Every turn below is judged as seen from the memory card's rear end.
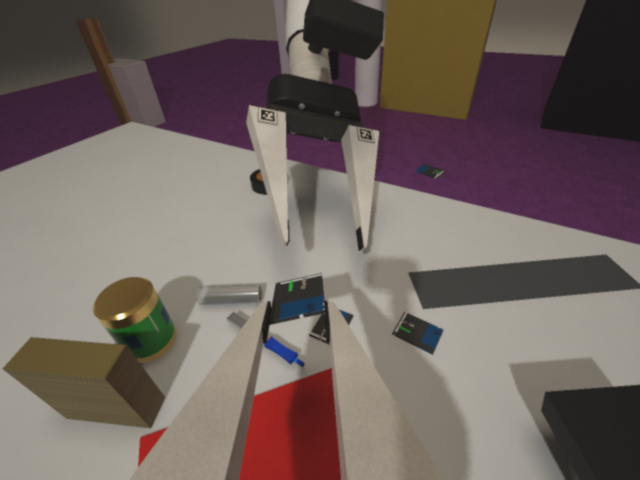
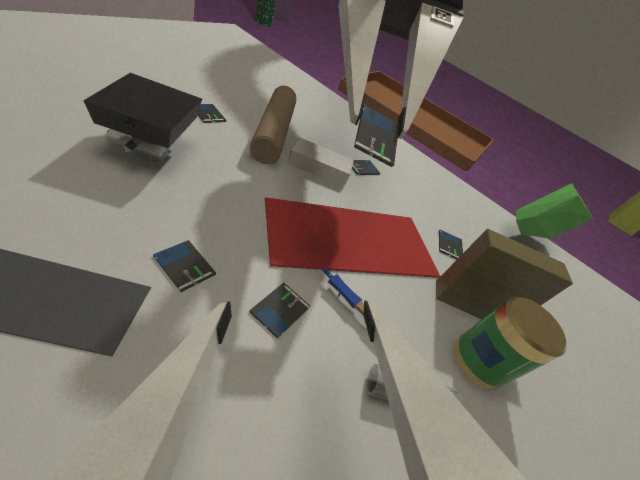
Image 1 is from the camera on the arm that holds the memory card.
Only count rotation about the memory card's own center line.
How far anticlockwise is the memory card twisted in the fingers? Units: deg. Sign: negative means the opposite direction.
14
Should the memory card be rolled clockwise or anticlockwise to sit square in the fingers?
clockwise
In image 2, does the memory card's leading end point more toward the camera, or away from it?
toward
